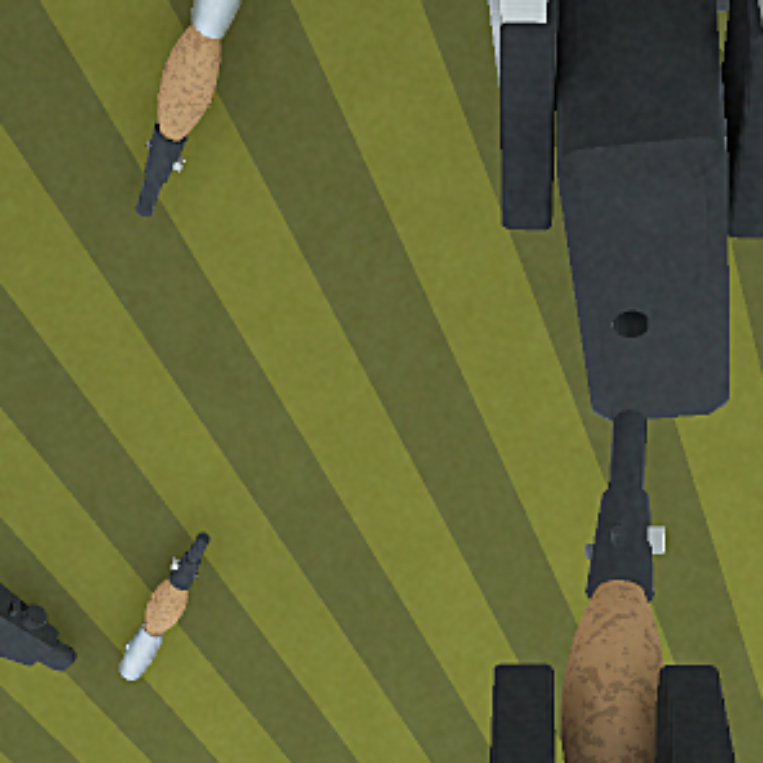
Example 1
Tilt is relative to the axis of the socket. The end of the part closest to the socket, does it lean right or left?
It leans right.

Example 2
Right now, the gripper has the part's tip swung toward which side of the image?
Right

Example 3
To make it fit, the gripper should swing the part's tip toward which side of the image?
Left

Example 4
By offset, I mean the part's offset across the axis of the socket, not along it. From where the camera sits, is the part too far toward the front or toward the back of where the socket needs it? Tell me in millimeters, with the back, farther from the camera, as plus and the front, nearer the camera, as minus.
-1.4 mm

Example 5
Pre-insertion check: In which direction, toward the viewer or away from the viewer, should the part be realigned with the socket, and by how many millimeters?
Away from the viewer, 1.4 mm

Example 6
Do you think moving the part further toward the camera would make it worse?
Yes

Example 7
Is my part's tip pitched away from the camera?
No.

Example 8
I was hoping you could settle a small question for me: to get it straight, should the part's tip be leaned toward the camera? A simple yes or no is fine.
No

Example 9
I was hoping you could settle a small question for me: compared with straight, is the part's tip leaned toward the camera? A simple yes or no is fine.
Yes
